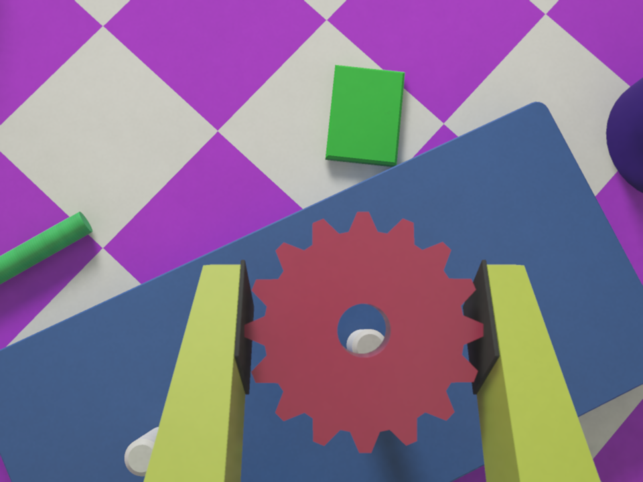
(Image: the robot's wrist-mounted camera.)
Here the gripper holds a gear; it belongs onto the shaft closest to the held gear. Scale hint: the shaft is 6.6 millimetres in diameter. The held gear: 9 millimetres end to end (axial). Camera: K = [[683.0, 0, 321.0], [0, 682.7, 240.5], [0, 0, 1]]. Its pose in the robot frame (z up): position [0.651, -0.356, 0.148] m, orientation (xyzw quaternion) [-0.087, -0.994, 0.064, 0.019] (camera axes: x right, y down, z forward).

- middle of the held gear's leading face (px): (360, 328)
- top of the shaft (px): (370, 347)
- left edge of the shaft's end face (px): (357, 347)
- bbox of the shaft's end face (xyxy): [357, 334, 383, 360]
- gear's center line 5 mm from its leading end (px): (362, 329)
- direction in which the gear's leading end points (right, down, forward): [0.00, 0.09, 1.00]
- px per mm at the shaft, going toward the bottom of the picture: 5.4
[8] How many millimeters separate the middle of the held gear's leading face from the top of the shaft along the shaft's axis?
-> Hard to tell from nearly end-on: probably 5 to 19 mm. A side view would help.
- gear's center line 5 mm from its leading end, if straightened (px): (363, 328)
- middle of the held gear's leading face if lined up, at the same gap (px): (378, 349)
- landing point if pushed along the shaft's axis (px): (354, 328)
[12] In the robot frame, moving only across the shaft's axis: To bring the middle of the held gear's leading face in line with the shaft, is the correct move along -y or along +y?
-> +y
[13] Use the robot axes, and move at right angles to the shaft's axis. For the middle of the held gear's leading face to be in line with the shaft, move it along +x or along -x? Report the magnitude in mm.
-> -x, 2.3 mm
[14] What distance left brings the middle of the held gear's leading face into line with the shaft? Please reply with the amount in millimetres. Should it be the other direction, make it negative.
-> -2.9
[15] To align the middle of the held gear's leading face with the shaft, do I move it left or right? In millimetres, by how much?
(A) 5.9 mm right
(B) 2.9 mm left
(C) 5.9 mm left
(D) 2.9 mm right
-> D
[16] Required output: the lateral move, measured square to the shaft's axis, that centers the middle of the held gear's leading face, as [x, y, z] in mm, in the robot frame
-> [-2.3, 3.9, 0.0]
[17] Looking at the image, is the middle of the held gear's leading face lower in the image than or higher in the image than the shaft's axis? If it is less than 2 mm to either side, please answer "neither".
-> higher
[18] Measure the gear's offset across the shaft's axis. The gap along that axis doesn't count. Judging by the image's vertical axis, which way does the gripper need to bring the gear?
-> Down
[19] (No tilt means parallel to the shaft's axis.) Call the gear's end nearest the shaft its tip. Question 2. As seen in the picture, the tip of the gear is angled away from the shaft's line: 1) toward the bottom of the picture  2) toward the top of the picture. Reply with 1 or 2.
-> 2
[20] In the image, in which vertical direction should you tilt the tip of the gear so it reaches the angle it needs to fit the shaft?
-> Down
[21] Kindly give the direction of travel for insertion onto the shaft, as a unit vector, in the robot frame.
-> [0.00, 0.00, -1.00]
